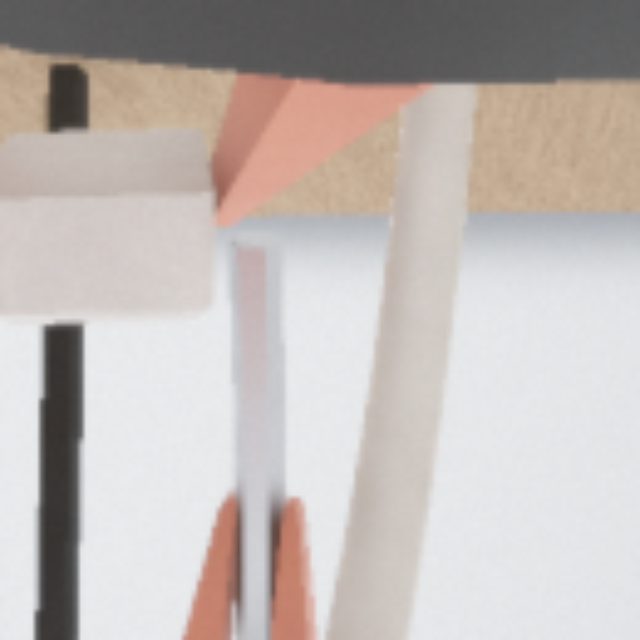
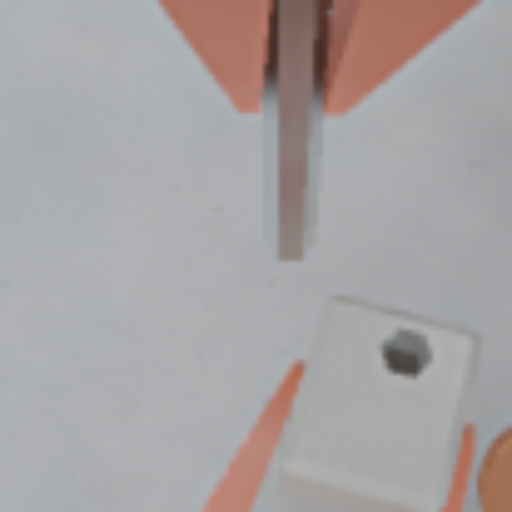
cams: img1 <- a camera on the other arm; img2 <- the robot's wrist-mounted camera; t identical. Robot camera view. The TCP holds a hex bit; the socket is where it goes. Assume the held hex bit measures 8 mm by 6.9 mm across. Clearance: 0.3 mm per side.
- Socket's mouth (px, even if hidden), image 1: (97, 261)
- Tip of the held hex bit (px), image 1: (255, 238)
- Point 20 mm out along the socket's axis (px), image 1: (102, 396)
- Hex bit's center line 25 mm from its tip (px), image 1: (258, 394)
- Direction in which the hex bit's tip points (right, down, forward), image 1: [-0.09, -0.89, -0.44]
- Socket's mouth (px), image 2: (406, 352)
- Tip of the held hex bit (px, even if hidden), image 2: (290, 242)
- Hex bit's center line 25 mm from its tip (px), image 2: (292, 166)
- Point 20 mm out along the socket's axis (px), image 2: (427, 305)
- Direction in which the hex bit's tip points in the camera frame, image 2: [0.06, 0.41, 0.91]
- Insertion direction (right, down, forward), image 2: [0.02, 0.40, 0.92]
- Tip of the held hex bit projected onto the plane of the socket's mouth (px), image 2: (289, 246)
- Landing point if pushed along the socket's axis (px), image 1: (255, 228)

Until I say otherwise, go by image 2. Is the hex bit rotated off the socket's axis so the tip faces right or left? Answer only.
Right

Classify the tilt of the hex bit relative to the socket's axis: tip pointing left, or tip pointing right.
Right

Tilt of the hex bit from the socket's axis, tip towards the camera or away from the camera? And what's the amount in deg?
0°

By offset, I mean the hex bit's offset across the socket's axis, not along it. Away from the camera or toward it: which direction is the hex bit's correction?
Toward the camera.

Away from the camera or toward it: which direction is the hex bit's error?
Away from the camera.

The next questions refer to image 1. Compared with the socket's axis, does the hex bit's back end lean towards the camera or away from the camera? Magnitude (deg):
0°
